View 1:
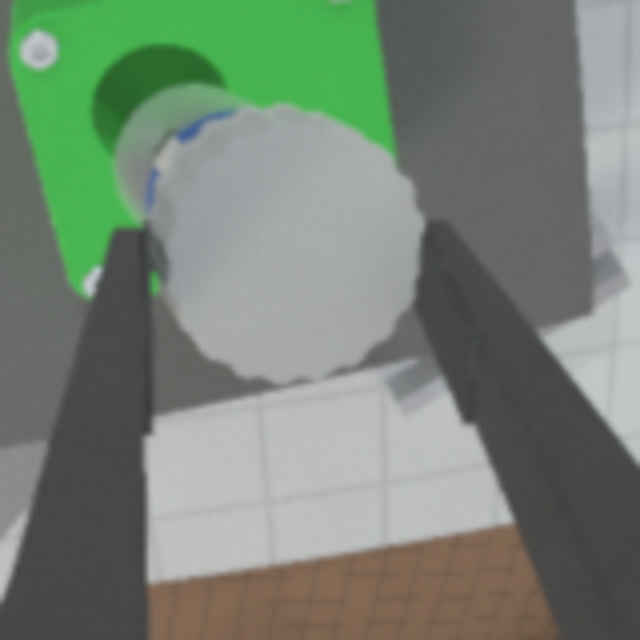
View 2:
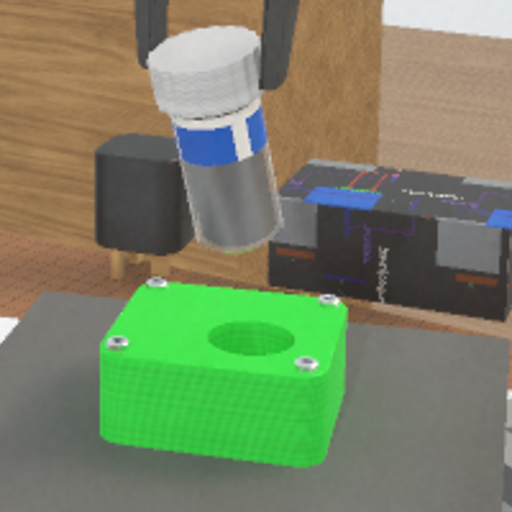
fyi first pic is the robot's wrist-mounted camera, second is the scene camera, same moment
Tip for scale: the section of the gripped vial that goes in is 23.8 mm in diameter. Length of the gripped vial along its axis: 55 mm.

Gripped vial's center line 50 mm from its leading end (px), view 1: (286, 244)
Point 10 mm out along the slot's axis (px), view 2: (251, 303)
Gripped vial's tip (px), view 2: (240, 232)
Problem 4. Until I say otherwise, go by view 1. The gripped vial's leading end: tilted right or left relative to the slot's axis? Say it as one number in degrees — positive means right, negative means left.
-9
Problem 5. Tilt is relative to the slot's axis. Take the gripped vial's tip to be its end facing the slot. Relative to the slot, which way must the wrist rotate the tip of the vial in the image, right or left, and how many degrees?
Right, 9 degrees
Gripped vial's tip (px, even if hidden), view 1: (192, 163)
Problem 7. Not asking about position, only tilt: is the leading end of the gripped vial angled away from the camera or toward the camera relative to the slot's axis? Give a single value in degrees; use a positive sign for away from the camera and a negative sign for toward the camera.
12
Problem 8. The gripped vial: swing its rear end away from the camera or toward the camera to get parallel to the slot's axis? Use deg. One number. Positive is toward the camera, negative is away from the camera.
-12
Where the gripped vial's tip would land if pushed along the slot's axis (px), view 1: (172, 86)
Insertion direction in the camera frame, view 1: [-0.05, -0.44, 0.90]
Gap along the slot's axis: 3.18 cm
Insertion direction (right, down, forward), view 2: [0.00, 0.98, 0.20]
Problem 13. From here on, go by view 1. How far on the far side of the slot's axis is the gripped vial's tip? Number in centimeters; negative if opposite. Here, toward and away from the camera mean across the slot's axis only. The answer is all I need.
-0.38
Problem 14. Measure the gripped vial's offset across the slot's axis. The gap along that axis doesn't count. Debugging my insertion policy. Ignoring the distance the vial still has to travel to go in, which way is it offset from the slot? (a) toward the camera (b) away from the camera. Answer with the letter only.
a
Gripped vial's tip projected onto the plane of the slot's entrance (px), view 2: (238, 342)
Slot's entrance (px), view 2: (250, 337)
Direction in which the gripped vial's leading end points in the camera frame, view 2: [0.21, 0.91, 0.35]
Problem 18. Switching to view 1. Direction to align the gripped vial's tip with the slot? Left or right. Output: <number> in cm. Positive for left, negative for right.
0.29
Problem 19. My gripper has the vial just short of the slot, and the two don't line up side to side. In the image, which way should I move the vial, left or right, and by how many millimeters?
Left, 2.9 mm
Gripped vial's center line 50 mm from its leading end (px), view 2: (206, 65)
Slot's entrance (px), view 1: (161, 109)
